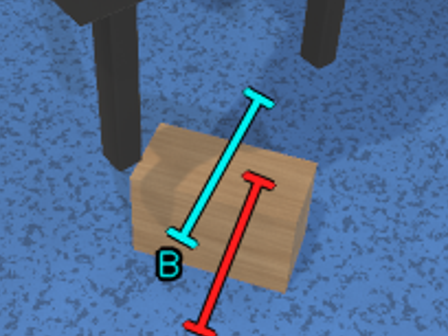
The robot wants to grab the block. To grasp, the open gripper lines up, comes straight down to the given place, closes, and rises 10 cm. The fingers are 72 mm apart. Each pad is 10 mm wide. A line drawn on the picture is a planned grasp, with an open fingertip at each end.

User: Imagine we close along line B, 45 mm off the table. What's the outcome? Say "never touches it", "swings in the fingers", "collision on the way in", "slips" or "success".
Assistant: never touches it
